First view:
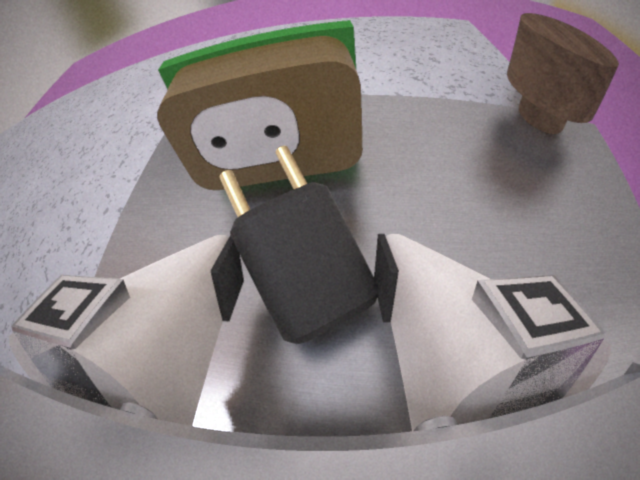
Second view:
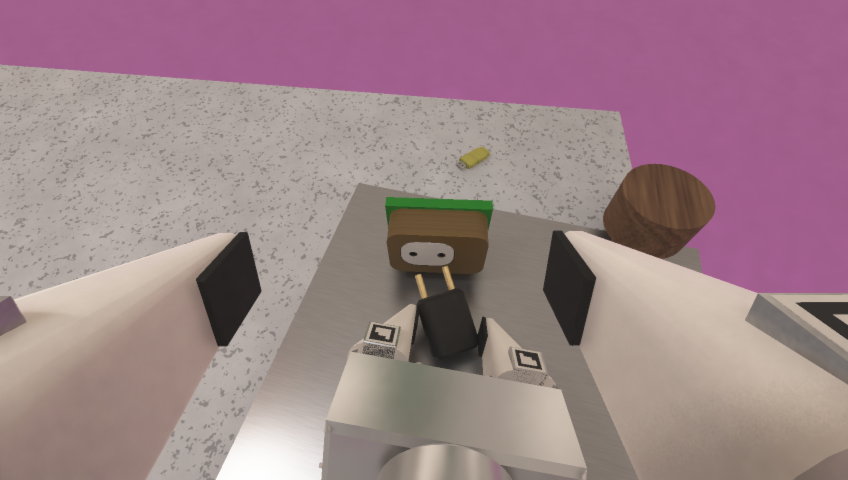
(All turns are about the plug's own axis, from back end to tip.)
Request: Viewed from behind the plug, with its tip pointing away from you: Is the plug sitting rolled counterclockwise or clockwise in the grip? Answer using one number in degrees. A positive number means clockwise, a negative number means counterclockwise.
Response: 10.7

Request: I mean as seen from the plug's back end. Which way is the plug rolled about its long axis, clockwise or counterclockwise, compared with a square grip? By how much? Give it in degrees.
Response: 10.7° clockwise

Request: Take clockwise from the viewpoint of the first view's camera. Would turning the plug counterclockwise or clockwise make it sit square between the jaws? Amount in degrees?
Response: 10.7° counterclockwise

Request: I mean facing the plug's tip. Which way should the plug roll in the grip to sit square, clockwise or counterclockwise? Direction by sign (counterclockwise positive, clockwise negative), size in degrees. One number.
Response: -10.7
